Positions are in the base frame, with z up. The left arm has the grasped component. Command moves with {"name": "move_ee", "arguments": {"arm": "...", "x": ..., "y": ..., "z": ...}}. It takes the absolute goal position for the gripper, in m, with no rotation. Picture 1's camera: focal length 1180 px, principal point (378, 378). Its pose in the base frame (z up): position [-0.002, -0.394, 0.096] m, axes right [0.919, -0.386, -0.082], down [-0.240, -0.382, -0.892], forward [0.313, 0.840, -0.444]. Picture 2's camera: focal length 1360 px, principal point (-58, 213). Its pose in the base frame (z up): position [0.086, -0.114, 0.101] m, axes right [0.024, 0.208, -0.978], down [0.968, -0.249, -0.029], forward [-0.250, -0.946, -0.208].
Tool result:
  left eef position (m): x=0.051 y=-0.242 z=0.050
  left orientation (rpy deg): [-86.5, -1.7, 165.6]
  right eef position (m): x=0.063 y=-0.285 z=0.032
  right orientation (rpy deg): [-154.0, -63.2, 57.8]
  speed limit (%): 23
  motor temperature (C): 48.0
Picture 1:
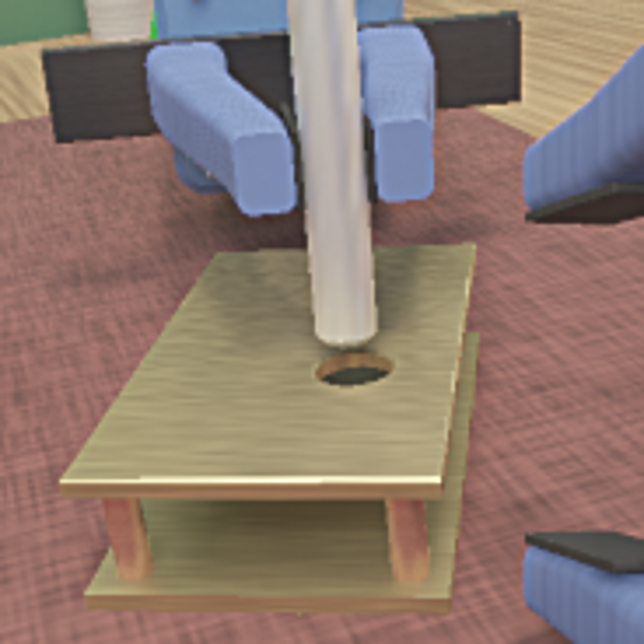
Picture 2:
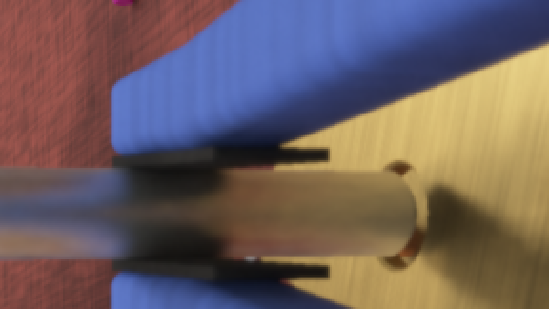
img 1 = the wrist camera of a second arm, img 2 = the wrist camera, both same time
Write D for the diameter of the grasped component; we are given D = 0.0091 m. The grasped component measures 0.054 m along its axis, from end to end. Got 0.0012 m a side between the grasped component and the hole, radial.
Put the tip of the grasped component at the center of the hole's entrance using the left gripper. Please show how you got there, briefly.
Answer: Now at x=0.051 y=-0.242 z=0.050
Move by x=-0.001 y=-0.005 z=-0.002
x: 0.051 - 0.001 = 0.050
y: -0.242 - 0.005 = -0.247
z: 0.050 - 0.002 = 0.048
=> {"name": "move_ee", "arguments": {"arm": "left", "x": 0.050, "y": -0.247, "z": 0.048}}
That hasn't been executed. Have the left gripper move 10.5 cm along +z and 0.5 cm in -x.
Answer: {"name": "move_ee", "arguments": {"arm": "left", "x": 0.046, "y": -0.242, "z": 0.155}}
